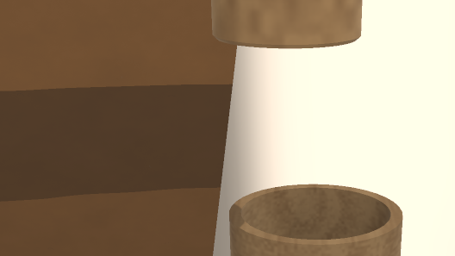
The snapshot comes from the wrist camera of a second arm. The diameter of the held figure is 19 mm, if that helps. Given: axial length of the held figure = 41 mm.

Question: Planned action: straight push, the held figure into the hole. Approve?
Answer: Not yet. Shift the held figure 4.0 mm to the right. Then guide it straight in.
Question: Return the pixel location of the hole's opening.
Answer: (315, 211)
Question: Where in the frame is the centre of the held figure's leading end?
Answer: (286, 37)
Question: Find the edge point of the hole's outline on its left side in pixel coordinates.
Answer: (241, 210)
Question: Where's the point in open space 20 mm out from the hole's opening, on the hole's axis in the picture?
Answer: (317, 66)
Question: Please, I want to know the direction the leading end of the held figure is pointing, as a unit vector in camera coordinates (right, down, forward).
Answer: [-0.01, 0.92, 0.39]
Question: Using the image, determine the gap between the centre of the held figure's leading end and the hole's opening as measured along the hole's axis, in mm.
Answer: 23.7
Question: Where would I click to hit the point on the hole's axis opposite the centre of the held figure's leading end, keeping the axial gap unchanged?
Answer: (318, 37)
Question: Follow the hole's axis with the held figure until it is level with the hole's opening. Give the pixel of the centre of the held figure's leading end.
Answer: (287, 211)
